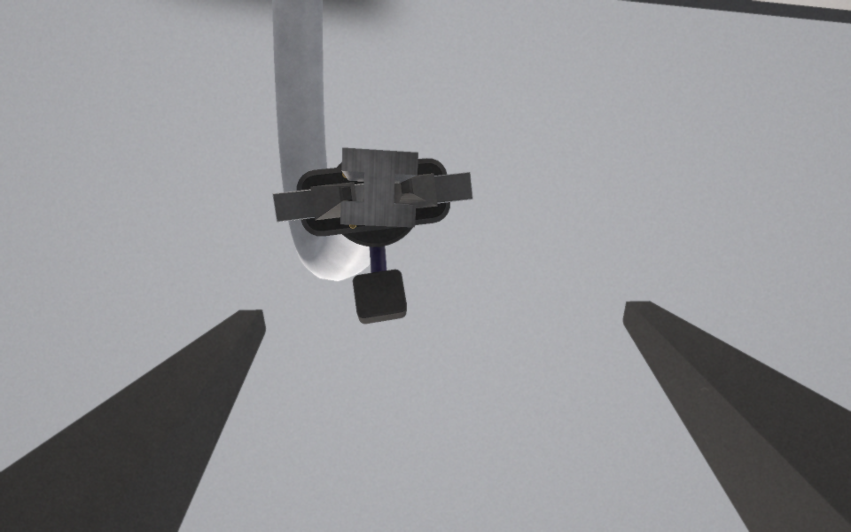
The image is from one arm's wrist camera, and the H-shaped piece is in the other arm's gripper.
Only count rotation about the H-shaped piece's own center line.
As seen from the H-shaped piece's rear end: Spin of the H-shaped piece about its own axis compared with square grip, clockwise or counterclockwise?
counterclockwise
